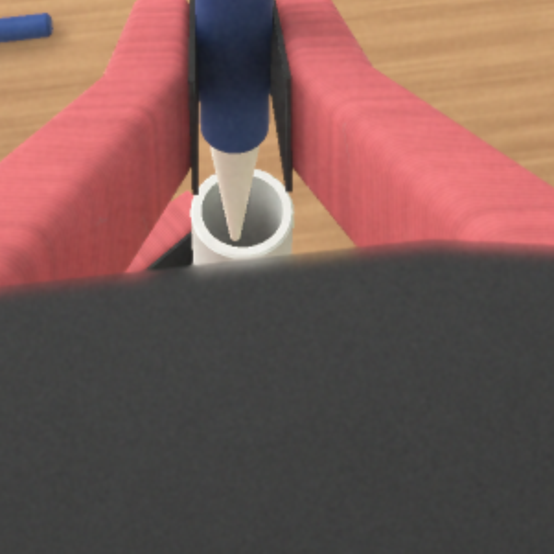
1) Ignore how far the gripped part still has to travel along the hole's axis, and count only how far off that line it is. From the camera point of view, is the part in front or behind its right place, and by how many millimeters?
In front, 10.9 mm
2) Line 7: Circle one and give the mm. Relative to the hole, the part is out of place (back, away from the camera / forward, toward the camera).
Forward, toward the camera, 10.9 mm
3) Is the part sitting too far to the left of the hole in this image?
Yes
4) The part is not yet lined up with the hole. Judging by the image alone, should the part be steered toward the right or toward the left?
Toward the right
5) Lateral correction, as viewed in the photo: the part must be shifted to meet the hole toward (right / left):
Right
